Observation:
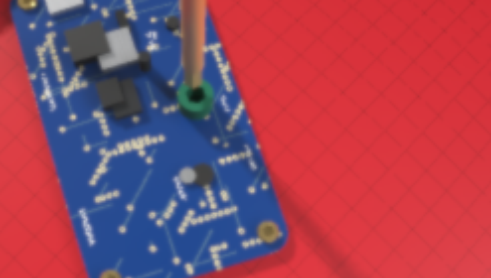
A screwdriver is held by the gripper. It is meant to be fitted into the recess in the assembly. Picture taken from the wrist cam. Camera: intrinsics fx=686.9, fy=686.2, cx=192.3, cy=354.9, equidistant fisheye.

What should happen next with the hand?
Roll the screwdriver 18° anticlockwise, as seen from its upper end. Shift the screwdriver 1.0 mm to the right and 2.3 mm nearer to the camera. Then guide it straight in.
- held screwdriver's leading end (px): [192, 80]
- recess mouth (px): [195, 94]
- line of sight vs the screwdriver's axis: 23°
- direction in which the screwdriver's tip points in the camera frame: [0.00, 0.00, 1.00]
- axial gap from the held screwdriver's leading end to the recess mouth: 4.0 mm
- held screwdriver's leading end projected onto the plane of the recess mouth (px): [192, 86]
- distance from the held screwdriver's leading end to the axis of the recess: 2.5 mm
